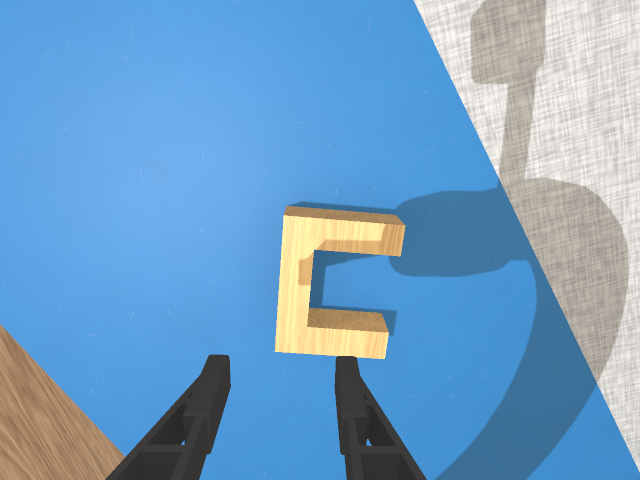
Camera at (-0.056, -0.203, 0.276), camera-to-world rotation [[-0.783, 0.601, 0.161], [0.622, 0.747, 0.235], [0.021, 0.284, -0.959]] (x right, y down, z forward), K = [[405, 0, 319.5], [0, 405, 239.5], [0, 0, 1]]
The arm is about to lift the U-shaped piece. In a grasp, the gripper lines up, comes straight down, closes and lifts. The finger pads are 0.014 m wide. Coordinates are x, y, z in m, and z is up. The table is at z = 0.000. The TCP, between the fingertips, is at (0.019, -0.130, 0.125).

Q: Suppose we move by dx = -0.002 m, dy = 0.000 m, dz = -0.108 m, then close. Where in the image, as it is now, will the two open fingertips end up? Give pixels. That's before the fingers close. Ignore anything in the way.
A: (262, 276) and (328, 277)

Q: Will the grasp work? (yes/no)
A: yes

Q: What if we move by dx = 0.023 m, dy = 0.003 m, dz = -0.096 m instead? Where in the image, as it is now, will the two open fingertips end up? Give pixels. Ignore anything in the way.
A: (235, 308) and (302, 309)

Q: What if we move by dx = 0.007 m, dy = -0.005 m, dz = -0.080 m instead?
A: (241, 295) and (314, 296)

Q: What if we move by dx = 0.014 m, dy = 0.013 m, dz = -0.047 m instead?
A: (242, 350) and (323, 351)

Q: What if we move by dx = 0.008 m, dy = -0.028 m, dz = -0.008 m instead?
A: (177, 327) and (281, 329)
